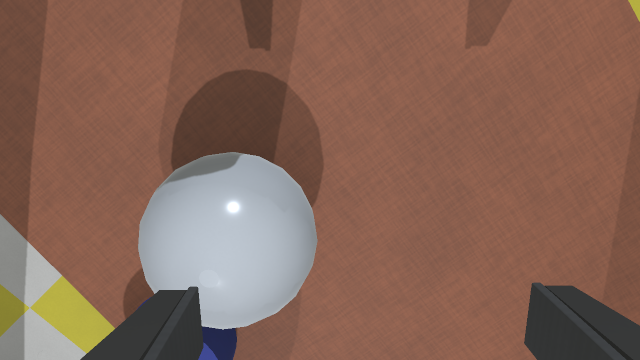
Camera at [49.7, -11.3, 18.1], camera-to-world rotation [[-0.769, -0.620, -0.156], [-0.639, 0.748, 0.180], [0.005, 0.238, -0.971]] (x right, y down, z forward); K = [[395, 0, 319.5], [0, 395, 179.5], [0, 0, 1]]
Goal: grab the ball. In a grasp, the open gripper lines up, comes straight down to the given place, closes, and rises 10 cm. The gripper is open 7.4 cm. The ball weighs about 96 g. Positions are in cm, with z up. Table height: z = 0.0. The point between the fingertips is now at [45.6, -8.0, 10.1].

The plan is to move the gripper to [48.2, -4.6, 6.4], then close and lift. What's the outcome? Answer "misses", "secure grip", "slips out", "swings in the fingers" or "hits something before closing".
slips out
